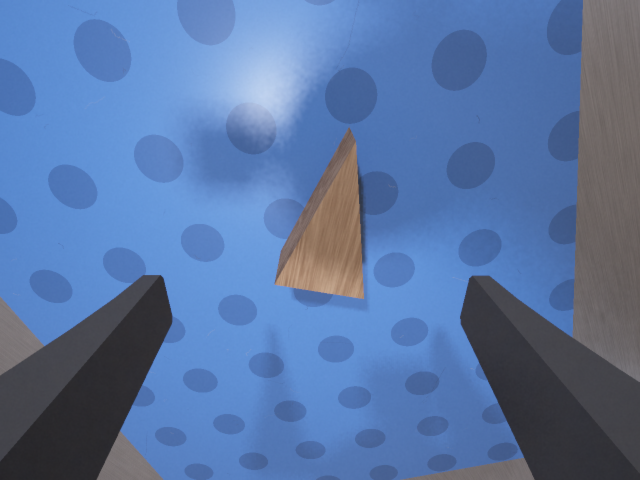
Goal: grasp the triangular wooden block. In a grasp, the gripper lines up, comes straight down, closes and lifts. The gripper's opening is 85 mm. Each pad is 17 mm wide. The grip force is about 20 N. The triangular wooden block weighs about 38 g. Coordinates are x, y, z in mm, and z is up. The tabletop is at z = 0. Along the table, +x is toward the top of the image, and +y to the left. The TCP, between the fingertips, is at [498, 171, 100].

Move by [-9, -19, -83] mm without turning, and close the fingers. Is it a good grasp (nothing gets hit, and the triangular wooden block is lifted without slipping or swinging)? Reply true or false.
true
